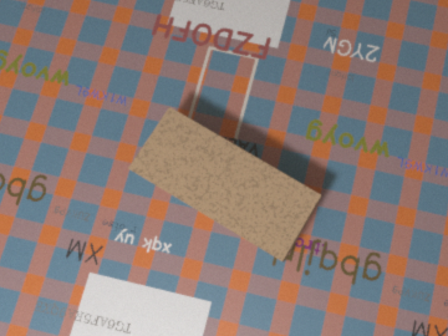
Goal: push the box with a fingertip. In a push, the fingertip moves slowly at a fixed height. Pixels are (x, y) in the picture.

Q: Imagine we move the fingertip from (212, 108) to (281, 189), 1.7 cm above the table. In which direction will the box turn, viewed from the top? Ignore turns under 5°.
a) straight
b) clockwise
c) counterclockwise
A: b
